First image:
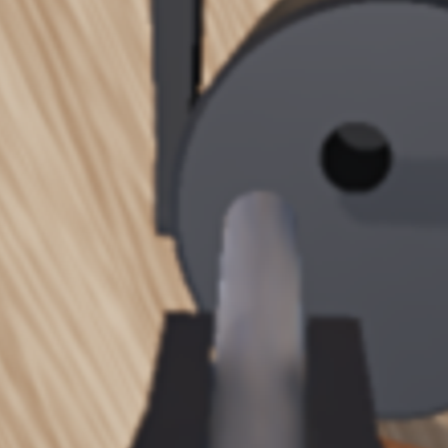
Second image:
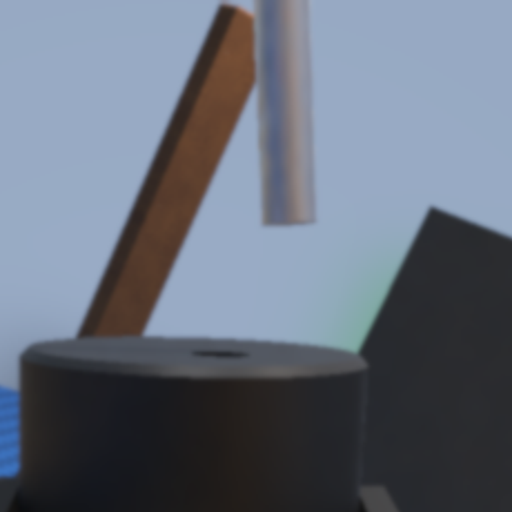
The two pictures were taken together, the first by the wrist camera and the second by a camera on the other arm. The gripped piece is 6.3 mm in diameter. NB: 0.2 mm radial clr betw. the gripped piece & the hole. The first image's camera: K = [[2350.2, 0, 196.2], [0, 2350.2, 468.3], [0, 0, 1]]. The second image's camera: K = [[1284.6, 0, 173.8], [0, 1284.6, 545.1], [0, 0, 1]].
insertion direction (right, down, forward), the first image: [0.11, -0.29, 0.95]
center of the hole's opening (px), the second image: [220, 354]

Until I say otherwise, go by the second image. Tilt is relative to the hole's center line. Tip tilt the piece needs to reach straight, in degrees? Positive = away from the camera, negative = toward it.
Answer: +3°
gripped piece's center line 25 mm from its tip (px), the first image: [259, 305]

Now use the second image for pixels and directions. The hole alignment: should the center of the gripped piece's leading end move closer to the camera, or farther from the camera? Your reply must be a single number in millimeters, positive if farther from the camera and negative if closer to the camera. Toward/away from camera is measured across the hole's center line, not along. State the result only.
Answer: -4.4

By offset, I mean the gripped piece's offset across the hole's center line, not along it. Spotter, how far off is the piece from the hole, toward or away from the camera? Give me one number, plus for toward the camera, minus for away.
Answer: -4.4 mm
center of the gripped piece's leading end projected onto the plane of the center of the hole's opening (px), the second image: [283, 352]
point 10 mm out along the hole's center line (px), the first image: [351, 176]
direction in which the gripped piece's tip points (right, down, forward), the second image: [0.05, 0.98, 0.18]

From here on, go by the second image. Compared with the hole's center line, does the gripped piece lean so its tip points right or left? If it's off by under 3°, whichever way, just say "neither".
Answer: right

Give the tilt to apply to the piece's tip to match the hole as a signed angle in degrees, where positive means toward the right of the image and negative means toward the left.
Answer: -5°
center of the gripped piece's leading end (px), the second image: [289, 223]
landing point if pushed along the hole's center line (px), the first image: [273, 197]
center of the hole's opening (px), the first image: [356, 158]
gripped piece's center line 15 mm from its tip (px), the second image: [284, 85]
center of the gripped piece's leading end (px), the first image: [261, 226]

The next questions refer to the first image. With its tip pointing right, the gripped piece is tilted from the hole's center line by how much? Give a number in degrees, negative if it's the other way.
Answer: -4

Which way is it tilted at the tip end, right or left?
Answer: left

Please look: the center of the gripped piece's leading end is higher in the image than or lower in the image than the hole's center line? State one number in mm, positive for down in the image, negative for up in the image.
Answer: 3.8
